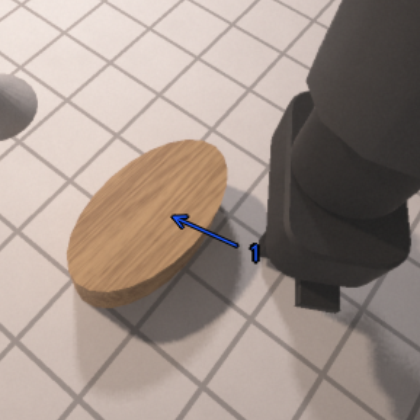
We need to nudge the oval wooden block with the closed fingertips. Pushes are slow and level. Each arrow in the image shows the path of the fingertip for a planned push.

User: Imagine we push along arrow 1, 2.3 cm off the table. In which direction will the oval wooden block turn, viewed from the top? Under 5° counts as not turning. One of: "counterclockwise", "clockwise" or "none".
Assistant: counterclockwise
